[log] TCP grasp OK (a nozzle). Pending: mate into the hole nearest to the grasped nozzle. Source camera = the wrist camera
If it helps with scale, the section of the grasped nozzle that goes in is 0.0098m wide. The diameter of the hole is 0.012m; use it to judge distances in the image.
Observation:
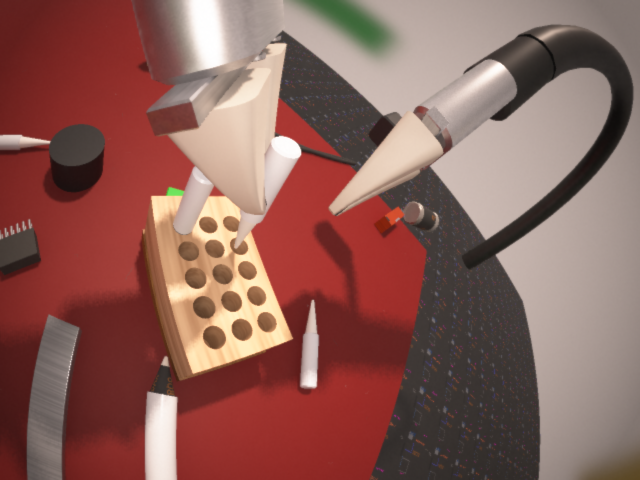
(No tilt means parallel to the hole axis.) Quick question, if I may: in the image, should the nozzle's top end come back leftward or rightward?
It should come back 7° rightward.
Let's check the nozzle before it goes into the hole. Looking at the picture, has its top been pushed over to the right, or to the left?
Left
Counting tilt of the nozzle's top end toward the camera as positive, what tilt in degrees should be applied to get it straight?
-4°
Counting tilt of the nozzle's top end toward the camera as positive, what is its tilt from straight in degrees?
4°
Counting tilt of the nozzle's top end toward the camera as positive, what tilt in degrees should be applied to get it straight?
-4°
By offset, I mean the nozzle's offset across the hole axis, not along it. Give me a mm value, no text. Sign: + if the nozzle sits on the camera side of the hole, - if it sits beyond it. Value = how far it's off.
4.6
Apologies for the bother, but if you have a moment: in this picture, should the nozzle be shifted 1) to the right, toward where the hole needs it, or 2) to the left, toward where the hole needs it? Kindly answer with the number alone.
1
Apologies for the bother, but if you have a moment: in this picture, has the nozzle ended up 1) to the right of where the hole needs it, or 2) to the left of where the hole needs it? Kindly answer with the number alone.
2
